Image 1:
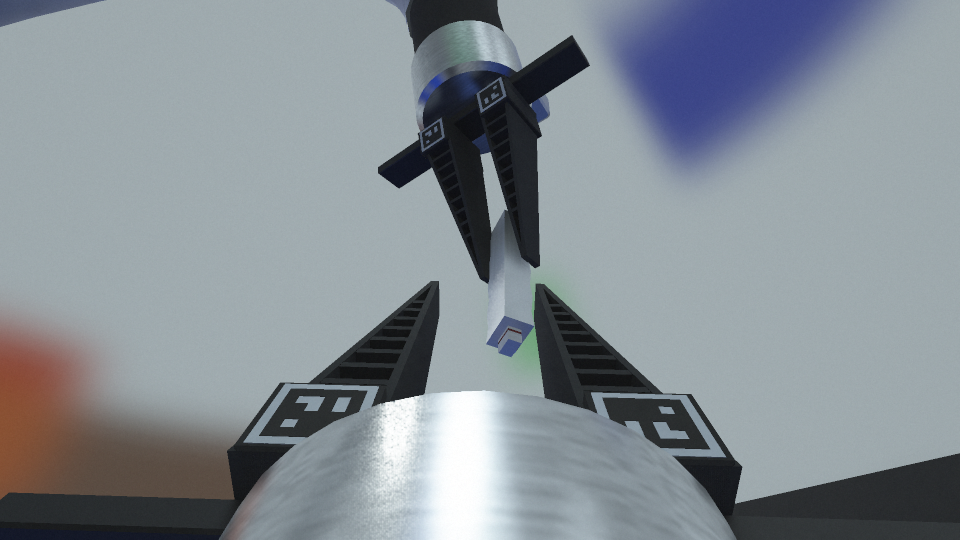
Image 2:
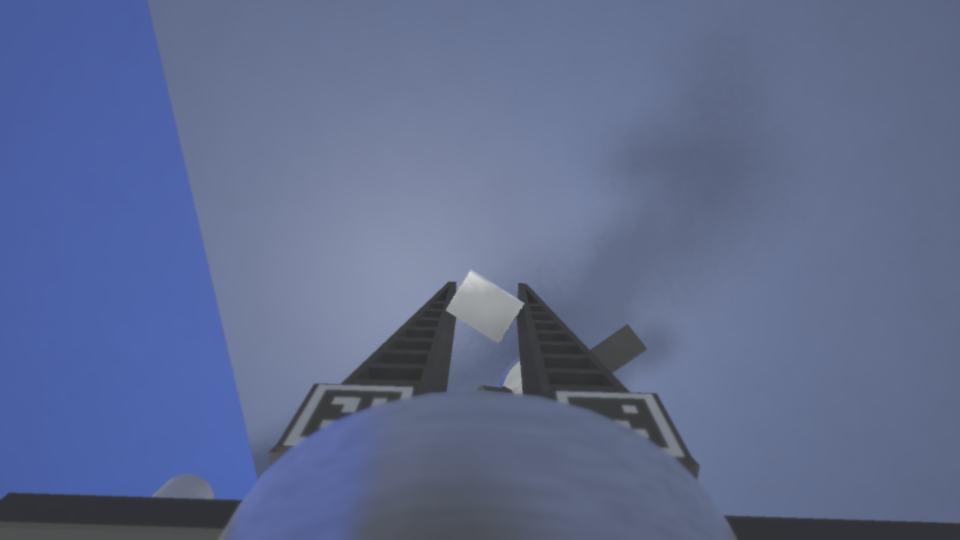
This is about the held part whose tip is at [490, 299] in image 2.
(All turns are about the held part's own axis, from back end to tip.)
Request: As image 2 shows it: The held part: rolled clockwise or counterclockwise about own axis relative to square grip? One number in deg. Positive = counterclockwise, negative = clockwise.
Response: -31
